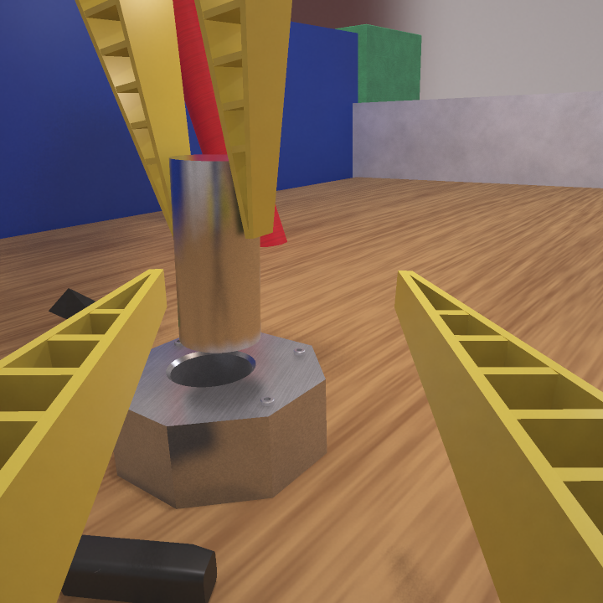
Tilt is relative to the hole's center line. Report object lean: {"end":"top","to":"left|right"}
{"end":"top","to":"right"}

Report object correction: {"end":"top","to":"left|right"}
{"end":"top","to":"left"}

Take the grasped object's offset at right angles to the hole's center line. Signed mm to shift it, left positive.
4.3 mm

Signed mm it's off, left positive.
-4.3 mm
